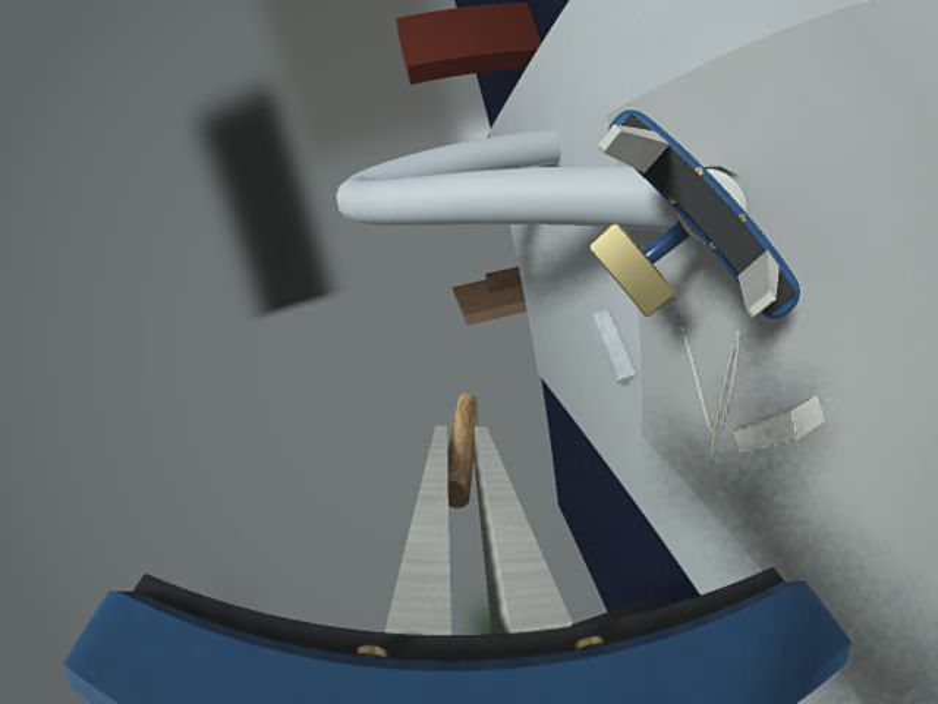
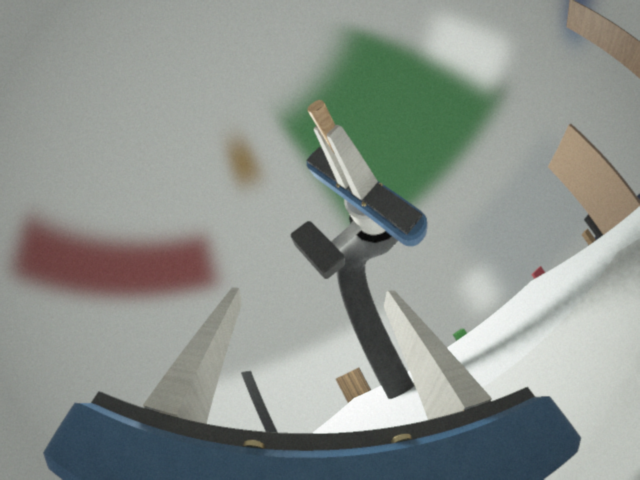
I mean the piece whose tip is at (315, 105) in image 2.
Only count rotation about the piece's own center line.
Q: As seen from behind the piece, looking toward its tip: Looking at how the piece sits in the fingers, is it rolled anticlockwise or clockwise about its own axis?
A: anticlockwise
